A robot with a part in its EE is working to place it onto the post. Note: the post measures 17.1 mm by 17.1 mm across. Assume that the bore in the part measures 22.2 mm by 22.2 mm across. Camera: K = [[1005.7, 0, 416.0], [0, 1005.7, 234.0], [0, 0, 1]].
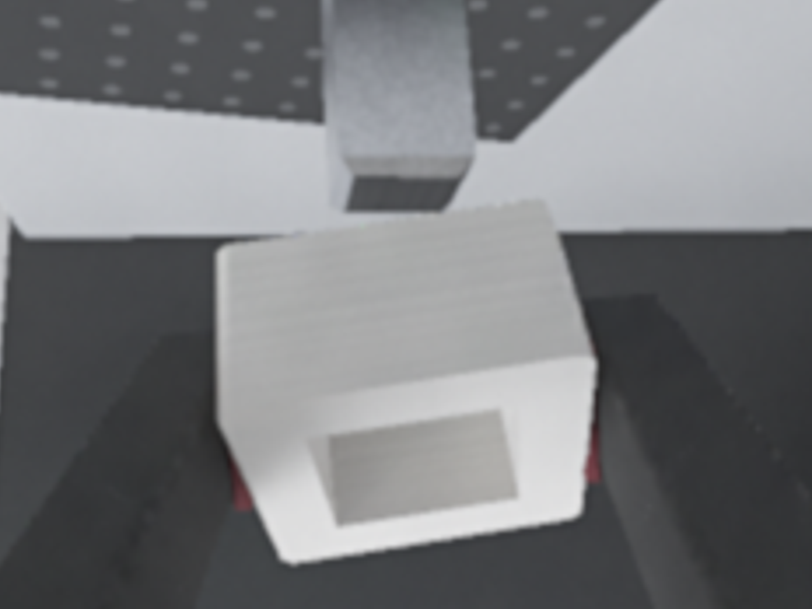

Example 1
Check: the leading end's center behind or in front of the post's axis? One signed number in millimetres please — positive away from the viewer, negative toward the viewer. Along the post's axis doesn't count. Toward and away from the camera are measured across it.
-0.2
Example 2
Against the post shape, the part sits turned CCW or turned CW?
CCW
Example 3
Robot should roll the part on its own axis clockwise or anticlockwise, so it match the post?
clockwise
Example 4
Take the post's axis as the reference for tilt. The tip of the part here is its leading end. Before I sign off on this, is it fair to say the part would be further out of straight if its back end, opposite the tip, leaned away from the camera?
No
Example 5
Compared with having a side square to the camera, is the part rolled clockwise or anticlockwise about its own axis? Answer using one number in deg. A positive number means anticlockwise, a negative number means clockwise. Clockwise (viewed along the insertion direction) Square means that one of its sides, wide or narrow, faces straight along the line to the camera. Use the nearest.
1
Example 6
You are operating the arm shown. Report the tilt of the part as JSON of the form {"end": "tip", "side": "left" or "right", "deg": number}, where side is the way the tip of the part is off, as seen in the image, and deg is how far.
{"end": "tip", "side": "left", "deg": 4}
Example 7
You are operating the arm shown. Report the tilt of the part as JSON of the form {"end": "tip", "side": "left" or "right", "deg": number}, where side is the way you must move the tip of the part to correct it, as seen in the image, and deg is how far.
{"end": "tip", "side": "right", "deg": 4}
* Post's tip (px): (399, 195)
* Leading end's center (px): (398, 316)
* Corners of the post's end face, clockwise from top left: (353, 175), (459, 176), (440, 213), (343, 213)
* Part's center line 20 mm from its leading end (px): (419, 462)
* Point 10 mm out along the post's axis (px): (403, 269)
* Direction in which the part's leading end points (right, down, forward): [-0.13, -0.76, 0.64]
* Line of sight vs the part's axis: 55 deg
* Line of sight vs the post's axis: 69 deg
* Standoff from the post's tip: 16.2 mm
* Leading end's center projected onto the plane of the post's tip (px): (392, 195)
